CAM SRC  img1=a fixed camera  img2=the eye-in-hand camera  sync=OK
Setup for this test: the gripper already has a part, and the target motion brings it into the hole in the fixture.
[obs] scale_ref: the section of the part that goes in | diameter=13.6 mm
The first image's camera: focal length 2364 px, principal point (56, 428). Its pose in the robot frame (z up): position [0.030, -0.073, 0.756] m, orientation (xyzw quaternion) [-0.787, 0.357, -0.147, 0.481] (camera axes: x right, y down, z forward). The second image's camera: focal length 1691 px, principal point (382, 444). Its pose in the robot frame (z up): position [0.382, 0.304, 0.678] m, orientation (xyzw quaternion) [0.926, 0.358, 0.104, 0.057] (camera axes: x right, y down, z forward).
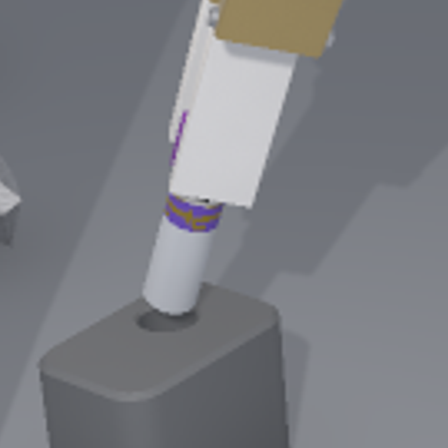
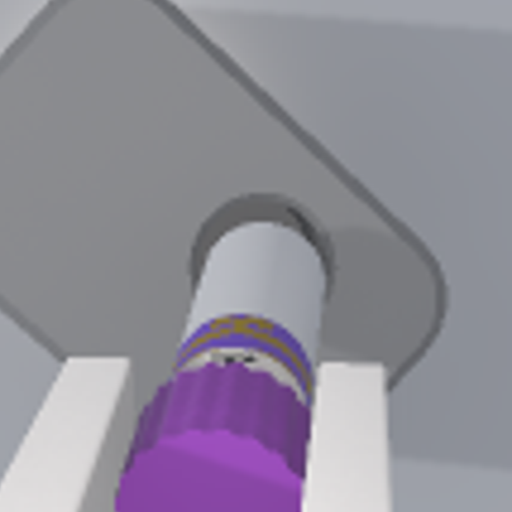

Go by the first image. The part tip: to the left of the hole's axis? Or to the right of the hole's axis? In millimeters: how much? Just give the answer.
0.6 mm right
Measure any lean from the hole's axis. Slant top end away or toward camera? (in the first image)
away
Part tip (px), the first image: (168, 299)
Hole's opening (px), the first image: (167, 316)
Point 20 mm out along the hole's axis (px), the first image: (160, 245)
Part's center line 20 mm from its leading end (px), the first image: (186, 235)
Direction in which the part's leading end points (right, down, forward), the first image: [-0.19, 0.75, 0.63]
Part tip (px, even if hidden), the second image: (265, 276)
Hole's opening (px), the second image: (263, 267)
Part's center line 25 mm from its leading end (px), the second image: (244, 373)
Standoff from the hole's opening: 4.8 mm
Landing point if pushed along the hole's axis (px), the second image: (261, 273)
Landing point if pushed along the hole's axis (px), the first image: (170, 316)
